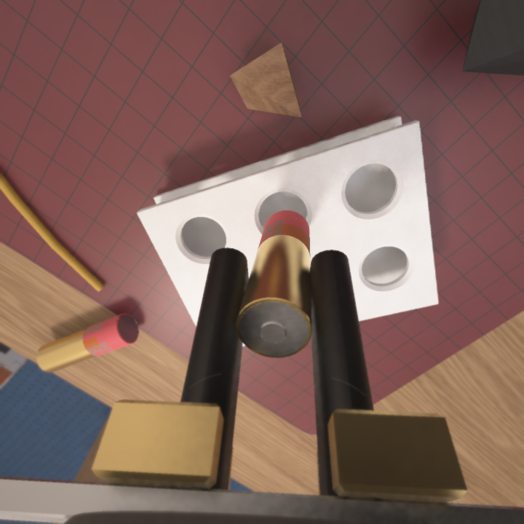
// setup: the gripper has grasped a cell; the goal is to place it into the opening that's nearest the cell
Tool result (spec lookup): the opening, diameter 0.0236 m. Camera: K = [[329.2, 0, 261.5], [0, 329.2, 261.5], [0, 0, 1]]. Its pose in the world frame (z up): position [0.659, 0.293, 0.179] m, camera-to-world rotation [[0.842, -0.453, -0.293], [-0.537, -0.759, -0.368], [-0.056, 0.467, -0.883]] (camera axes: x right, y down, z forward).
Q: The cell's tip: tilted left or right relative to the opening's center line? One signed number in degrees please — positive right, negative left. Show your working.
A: Tip at (286, 231)
50 mm back along its center line: (278, 290)
If it were straight, that would be at (288, 290)
The difference has a component of 9.6 px left
At about 3.06 px/mm, that's 9.6 / 3.06 = 3.1 mm
Its tail end leans asin(3.1 / 50) = 4° that way, so its tip points right
=> 4
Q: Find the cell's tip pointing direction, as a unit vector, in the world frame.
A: [0.06, -0.03, -1.00]
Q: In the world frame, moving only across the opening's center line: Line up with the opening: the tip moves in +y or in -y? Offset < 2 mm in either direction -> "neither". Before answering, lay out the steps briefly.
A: Move right ≈ -1.7 mm, along [0.87, -0.50, 0.00]
Move away from the camera ≈ -4.2 mm, along [-0.50, -0.87, 0.00]
y: -1.7 × -0.5 + -4.2 × -0.87 = 4.5 mm
=> +y
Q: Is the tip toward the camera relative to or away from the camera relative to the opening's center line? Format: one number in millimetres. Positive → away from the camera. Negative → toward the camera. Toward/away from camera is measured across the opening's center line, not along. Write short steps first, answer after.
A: Tip at (286, 231), opening at (282, 216)
Gap along the axis ≈ 8.5 mm
Pushed straight in, it lands at (286, 224)
Its miss has a component of 8.1 px away from the camera
Scale that way ≈ 1.96 px/mm
Offset = 8.1 / 1.96 = 4.1 mm
=> 4.1
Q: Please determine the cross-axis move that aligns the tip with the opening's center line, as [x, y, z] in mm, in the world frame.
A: [0.6, 4.4, 0.0]
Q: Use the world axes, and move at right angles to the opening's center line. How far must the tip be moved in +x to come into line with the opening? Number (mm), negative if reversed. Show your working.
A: Move right ≈ -1.7 mm, along [0.87, -0.50, 0.00]
Move away from the camera ≈ -4.2 mm, along [-0.50, -0.87, 0.00]
x: -1.7 × 0.87 + -4.2 × -0.5 = 0.6 mm
=> 0.6
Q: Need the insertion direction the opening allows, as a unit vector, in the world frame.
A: [0.00, 0.00, -1.00]
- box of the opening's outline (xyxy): [258, 192, 307, 239]
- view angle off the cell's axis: 23°
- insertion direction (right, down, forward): [0.06, -0.47, 0.88]
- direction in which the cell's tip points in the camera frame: [0.12, -0.47, 0.88]
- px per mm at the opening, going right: 2.1
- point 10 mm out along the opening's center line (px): (283, 224)
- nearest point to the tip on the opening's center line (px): (282, 223)
